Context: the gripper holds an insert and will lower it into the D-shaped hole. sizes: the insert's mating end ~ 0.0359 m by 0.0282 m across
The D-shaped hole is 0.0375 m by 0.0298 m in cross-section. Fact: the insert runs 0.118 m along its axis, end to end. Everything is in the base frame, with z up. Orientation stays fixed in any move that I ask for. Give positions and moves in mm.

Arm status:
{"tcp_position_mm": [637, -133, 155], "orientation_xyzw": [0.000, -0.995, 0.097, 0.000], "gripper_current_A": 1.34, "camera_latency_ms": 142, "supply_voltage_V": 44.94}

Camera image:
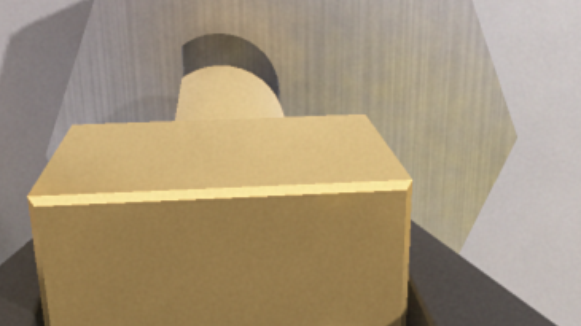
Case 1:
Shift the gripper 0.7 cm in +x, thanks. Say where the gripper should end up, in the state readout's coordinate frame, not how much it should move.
[644, -133, 155]
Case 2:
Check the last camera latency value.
142 ms
